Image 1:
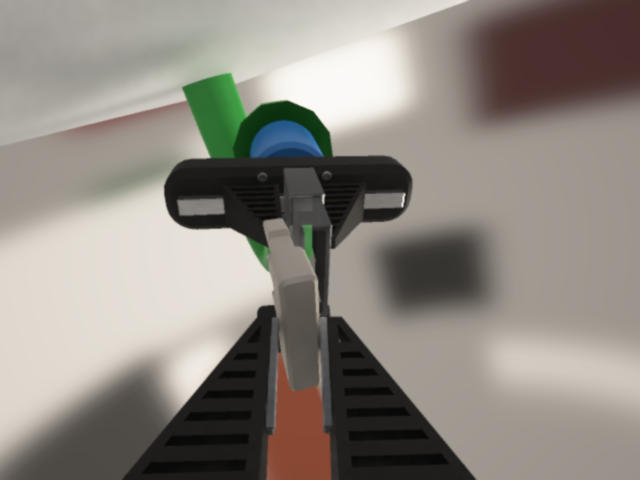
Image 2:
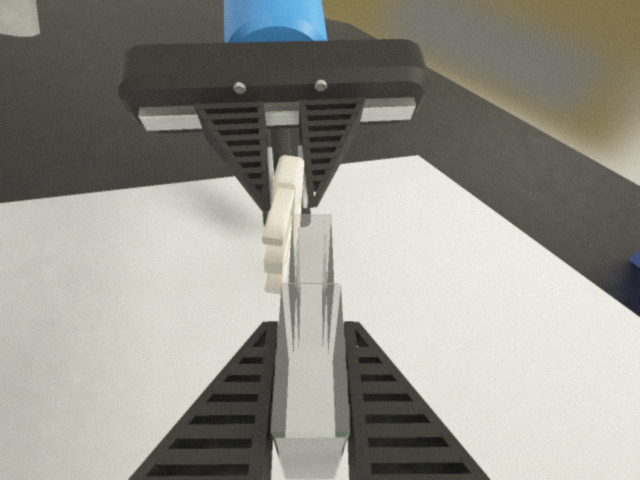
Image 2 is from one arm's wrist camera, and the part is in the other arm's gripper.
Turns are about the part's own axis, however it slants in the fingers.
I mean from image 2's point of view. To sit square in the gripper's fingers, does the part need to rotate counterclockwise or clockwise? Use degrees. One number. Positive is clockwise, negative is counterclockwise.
-4
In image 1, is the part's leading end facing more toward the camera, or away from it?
away
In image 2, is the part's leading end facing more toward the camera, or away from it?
toward
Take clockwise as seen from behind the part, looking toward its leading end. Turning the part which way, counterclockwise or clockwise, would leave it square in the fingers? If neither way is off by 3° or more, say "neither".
clockwise
